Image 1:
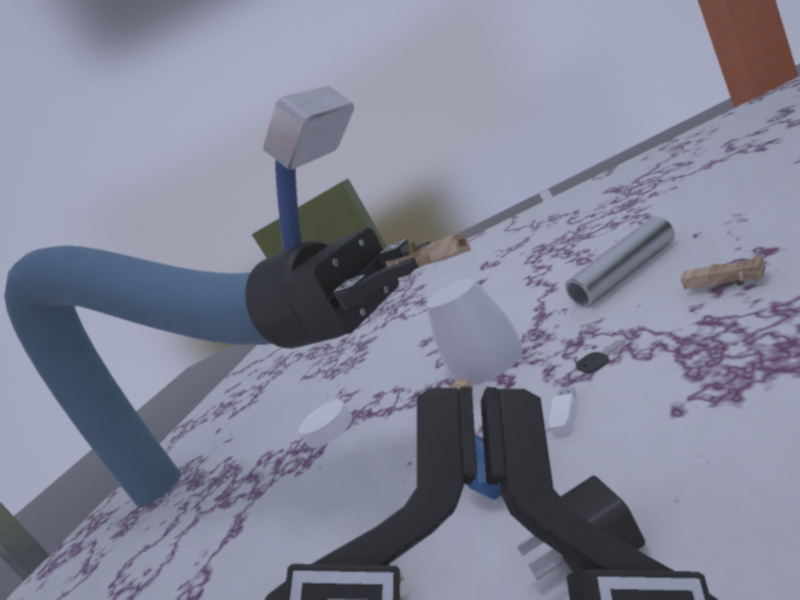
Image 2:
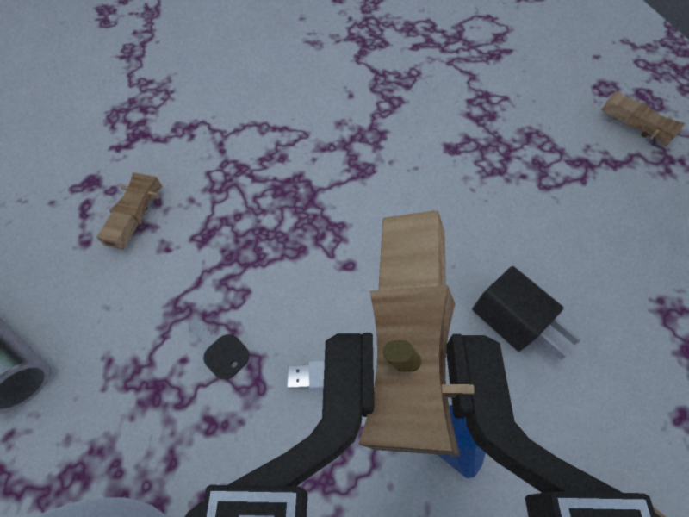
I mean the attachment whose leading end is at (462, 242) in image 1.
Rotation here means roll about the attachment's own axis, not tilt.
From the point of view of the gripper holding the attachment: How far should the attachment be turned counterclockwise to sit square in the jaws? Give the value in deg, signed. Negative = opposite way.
-21

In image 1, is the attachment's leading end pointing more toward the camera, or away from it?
Toward

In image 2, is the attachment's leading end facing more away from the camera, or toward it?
Away
